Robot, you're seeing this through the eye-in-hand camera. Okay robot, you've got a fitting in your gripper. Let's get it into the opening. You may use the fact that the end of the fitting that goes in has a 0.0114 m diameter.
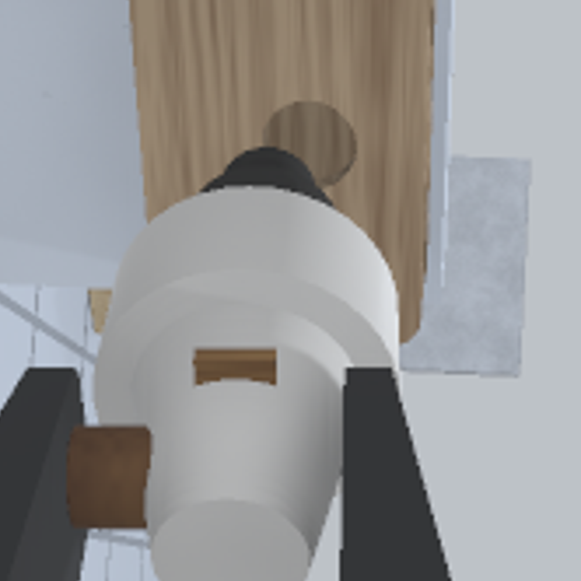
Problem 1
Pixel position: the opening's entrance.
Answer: [309, 145]
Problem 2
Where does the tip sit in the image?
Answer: [268, 180]
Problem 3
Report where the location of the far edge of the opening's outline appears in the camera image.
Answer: [296, 187]
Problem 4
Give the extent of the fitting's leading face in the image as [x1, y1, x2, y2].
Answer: [231, 147, 305, 212]
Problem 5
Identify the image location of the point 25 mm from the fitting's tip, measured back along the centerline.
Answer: [257, 294]
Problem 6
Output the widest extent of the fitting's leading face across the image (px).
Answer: 75
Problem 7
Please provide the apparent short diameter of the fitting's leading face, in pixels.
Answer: 66
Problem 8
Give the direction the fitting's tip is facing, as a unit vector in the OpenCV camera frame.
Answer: [0.02, -0.62, 0.79]
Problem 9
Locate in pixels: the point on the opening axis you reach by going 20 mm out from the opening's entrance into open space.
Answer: [289, 212]
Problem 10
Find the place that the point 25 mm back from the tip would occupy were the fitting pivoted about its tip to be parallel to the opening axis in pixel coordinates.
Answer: [236, 277]
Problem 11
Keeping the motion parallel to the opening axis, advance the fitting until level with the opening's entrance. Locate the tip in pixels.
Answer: [284, 131]
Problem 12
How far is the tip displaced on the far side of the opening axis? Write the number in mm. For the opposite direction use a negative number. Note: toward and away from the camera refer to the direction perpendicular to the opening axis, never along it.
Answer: -1
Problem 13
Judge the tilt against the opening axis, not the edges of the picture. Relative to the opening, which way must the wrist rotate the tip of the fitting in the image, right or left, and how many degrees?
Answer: Right, 6 degrees
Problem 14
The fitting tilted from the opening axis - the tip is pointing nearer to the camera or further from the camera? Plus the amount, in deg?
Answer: 3° nearer
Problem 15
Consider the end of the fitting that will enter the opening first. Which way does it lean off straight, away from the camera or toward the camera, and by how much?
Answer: Toward the camera, 3°
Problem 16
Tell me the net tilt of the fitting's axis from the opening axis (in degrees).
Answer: 7
